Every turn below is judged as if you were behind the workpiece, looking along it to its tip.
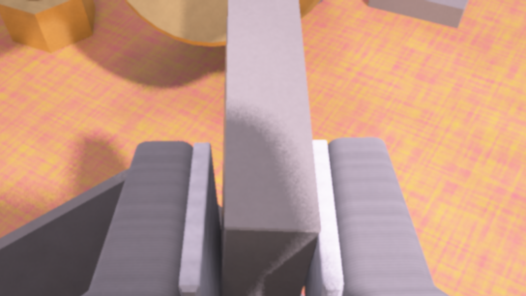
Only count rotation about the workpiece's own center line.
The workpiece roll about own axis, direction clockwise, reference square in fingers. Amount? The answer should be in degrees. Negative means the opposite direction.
6
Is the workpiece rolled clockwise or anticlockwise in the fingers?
clockwise
